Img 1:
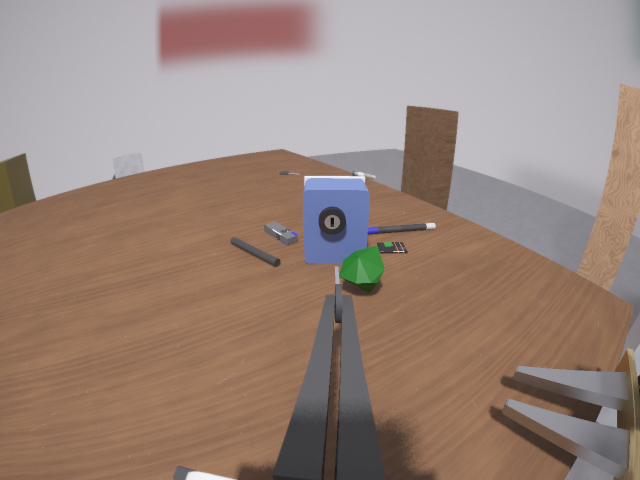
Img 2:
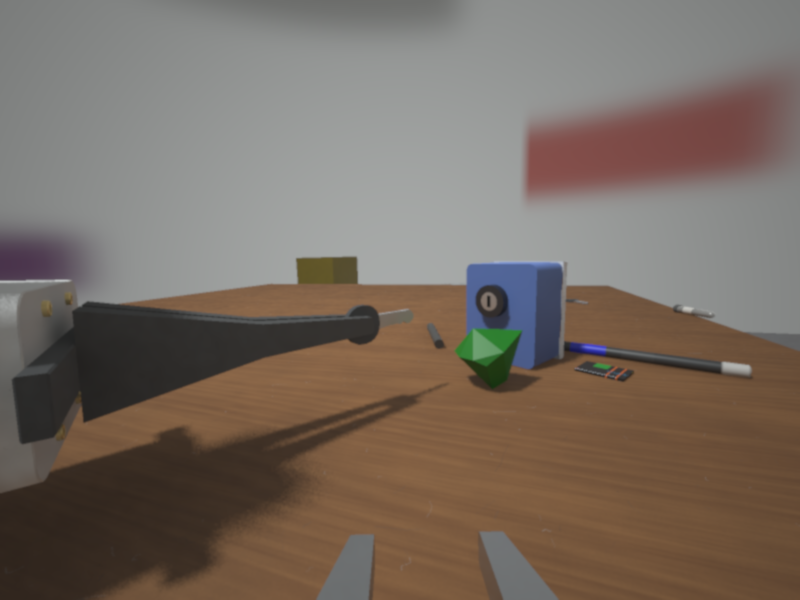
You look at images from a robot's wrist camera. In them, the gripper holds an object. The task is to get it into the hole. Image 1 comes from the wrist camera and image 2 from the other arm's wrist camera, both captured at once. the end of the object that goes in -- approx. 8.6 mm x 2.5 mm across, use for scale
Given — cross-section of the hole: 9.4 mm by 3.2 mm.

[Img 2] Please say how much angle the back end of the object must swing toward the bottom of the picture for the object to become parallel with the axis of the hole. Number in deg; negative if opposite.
0
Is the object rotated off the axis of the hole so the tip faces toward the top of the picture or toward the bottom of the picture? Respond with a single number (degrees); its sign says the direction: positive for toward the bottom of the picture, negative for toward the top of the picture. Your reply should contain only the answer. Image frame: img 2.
0
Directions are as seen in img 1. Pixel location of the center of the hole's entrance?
(332, 222)
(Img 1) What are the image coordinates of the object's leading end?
(336, 269)
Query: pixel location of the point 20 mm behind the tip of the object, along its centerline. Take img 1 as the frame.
(337, 286)
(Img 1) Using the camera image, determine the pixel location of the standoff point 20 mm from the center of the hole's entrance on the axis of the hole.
(333, 231)
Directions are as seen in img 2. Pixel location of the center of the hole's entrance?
(488, 301)
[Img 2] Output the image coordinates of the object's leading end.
(412, 315)
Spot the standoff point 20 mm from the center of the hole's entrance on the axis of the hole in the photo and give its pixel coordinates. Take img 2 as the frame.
(473, 304)
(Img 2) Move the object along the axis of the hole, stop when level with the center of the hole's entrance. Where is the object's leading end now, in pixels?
(489, 301)
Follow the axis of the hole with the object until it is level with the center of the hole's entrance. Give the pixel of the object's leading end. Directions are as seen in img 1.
(332, 222)
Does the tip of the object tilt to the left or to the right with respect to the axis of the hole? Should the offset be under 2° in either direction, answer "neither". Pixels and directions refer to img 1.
neither
